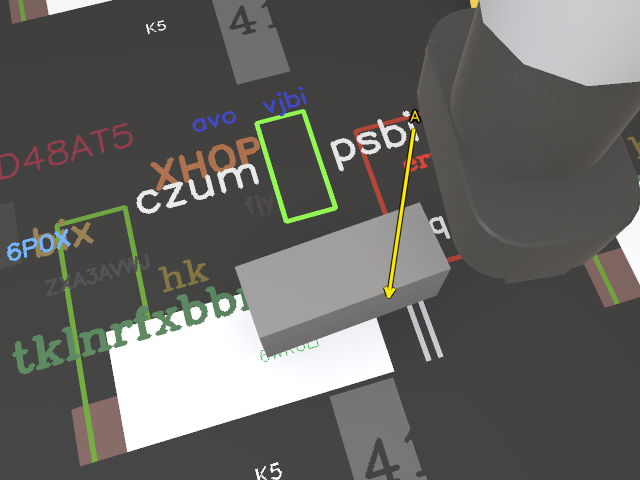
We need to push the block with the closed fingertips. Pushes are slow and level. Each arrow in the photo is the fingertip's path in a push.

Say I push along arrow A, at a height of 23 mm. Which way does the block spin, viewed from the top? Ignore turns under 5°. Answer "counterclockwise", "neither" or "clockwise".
clockwise
